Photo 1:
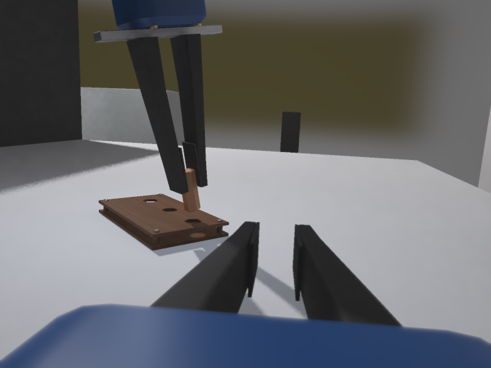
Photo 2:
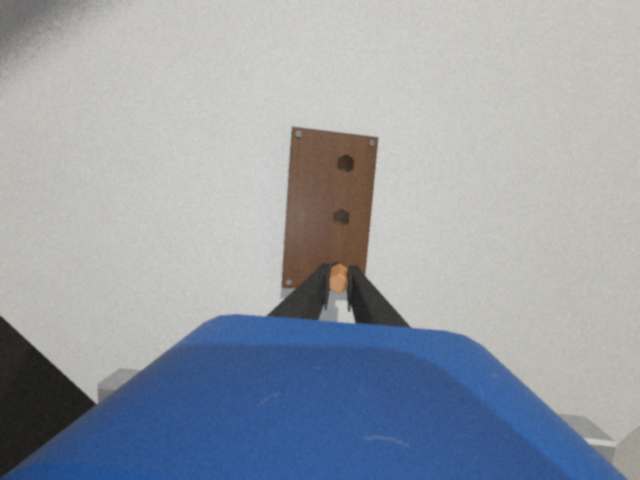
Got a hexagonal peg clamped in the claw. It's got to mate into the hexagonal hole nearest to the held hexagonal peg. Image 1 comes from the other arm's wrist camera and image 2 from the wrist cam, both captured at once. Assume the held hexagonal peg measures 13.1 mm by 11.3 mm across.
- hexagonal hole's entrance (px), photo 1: (193, 221)
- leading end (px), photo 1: (192, 209)
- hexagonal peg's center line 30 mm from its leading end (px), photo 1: (187, 174)
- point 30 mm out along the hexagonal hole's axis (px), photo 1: (193, 185)
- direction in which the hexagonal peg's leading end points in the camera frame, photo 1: [0.11, 0.94, 0.32]
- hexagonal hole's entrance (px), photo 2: (336, 270)
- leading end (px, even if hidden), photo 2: (339, 271)
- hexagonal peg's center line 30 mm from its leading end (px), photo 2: (338, 282)
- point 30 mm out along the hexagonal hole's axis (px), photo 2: (344, 280)
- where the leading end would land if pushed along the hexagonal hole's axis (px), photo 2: (336, 268)
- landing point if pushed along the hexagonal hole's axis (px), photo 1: (192, 220)
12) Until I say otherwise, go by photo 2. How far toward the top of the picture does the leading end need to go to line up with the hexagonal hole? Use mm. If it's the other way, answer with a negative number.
-1.1
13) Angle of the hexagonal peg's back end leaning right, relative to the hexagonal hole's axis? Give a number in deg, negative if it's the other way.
-11.9
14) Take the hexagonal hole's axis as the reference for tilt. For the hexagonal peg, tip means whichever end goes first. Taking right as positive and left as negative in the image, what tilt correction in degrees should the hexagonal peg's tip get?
-11.9°
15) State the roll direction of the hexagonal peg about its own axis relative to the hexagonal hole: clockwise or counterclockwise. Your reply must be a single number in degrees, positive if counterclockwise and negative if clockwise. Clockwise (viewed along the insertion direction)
2.1
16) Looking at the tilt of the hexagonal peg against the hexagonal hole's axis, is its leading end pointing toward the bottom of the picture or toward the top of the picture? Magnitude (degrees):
up, 0.1°
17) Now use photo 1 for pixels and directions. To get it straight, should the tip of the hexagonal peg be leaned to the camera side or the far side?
Lean it 7.0° to the camera side.
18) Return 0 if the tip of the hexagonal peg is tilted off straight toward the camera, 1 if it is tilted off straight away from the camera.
1
